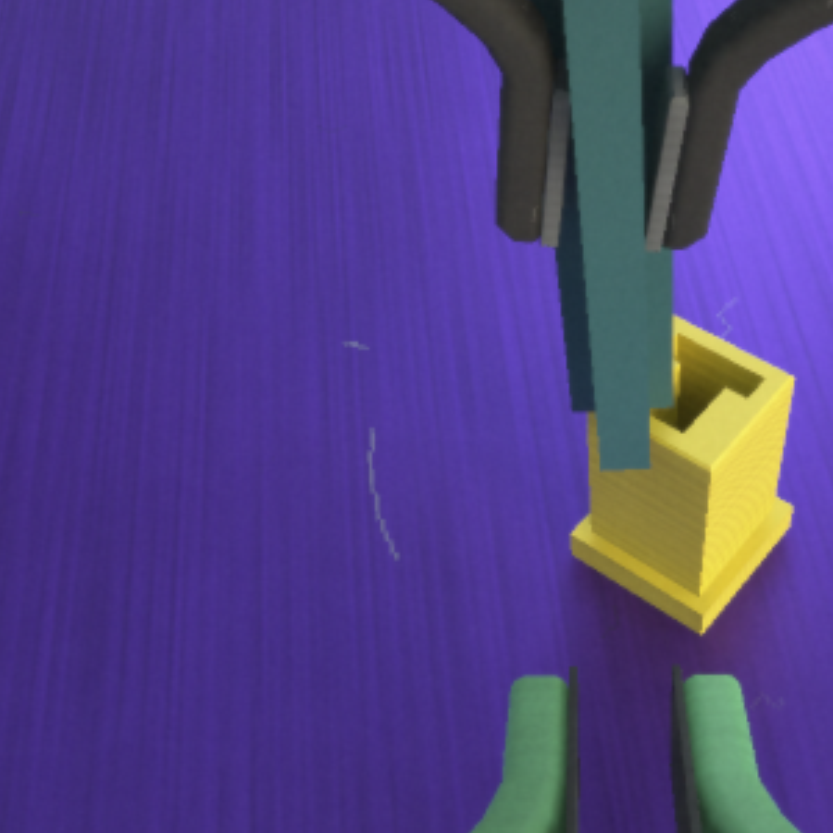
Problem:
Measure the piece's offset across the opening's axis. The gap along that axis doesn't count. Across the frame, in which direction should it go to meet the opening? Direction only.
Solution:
right

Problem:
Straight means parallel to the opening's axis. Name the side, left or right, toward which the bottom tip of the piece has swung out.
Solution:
right

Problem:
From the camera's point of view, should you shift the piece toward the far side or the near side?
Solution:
The far side

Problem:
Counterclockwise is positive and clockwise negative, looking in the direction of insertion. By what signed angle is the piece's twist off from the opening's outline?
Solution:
+39°

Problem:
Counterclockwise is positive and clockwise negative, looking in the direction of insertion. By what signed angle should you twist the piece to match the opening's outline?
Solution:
-39°

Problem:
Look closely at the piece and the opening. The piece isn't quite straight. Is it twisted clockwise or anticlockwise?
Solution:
anticlockwise
